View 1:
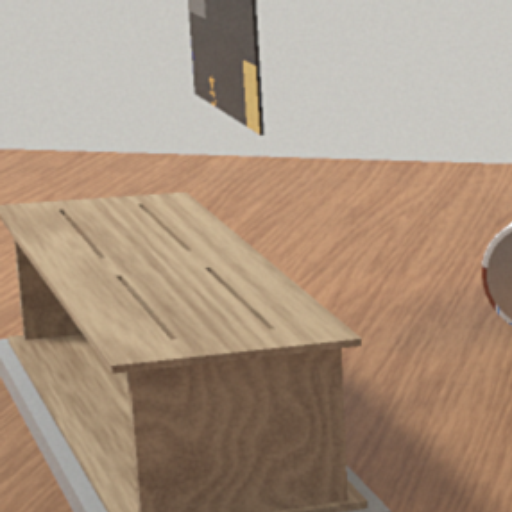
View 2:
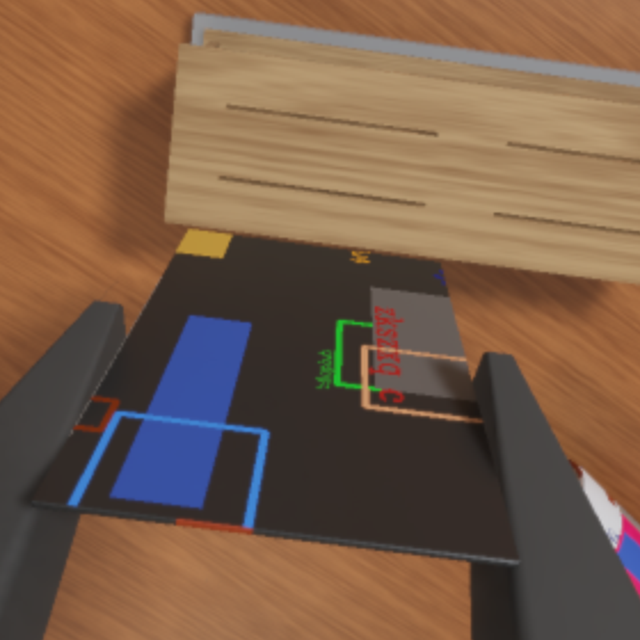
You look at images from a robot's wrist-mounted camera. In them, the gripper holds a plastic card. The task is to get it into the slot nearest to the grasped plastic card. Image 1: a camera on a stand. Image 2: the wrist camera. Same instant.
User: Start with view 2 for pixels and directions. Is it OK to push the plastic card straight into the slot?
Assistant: Yes. It's lined up and straight, so guide it straight in.
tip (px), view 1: [227, 113]
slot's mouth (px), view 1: [238, 296]
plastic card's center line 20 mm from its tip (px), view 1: [220, 14]
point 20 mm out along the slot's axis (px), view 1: [232, 203]
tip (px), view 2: [314, 247]
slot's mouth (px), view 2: [322, 191]
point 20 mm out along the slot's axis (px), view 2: [318, 217]
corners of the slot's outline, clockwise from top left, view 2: [222, 176], [421, 202], [421, 206], [222, 180]
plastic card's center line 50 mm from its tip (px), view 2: [298, 367]
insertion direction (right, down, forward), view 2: [0.02, -0.24, 0.97]
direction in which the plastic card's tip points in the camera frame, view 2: [0.02, -0.24, 0.97]
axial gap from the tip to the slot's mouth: 38.7 mm
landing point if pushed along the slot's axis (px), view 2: [322, 191]
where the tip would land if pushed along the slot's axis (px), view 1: [238, 296]

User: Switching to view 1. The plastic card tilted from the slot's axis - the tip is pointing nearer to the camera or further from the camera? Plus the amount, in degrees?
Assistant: 0 degrees
